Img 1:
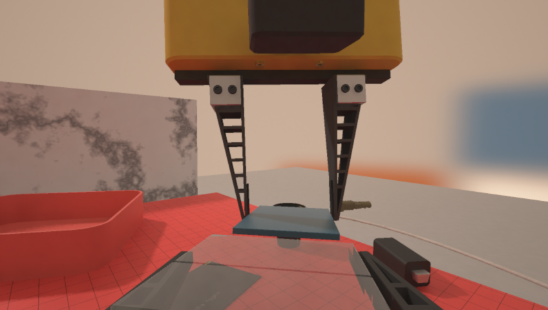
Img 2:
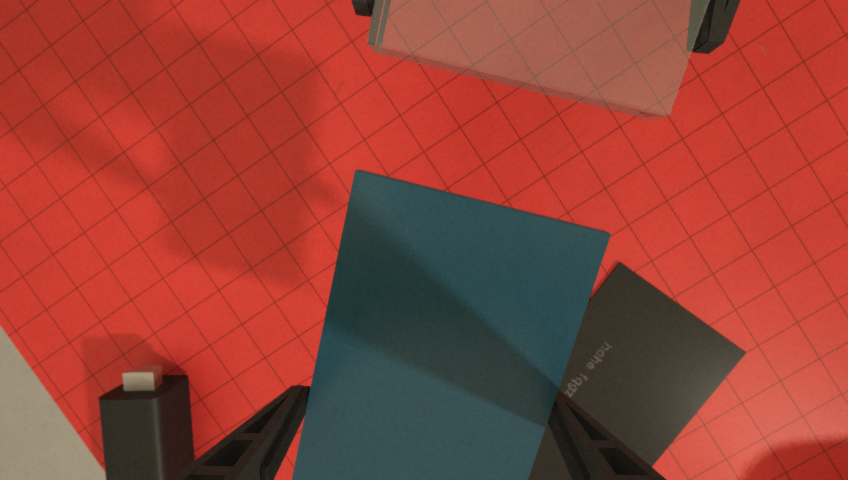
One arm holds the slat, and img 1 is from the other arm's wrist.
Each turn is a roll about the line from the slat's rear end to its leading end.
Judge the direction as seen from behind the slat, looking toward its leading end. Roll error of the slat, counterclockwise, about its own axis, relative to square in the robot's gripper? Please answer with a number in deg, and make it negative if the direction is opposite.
4

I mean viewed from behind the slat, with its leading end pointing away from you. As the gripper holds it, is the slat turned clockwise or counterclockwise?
Counterclockwise

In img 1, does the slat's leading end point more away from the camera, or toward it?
Toward

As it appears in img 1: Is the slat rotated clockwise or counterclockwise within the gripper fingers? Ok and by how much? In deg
Clockwise, 4°
